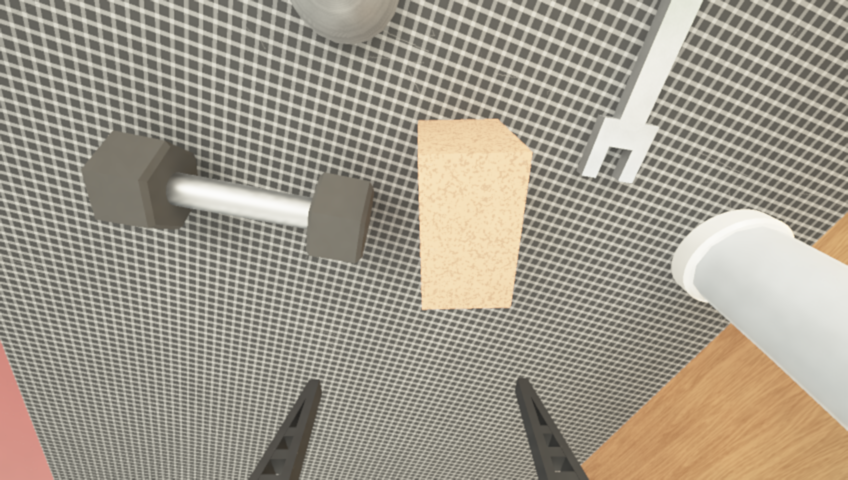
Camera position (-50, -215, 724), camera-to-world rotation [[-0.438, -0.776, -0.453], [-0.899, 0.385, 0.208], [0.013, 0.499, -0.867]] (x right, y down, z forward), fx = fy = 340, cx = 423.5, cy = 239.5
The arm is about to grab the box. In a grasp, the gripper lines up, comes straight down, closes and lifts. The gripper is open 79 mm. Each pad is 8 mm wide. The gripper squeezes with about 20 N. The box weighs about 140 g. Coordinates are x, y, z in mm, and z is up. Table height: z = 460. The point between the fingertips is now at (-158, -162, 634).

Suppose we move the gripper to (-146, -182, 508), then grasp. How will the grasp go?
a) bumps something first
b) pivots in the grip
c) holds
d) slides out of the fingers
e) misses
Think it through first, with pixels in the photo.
Open fingertips: (381, 210) and (494, 210)
Their height above the table: 48 mm
Way in: a finger hits the box at (513, 246).
Answer: a

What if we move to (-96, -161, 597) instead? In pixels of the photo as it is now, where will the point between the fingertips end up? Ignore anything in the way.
(351, 224)

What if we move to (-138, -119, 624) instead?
(309, 370)

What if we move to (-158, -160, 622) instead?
(414, 364)

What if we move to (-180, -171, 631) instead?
(458, 403)
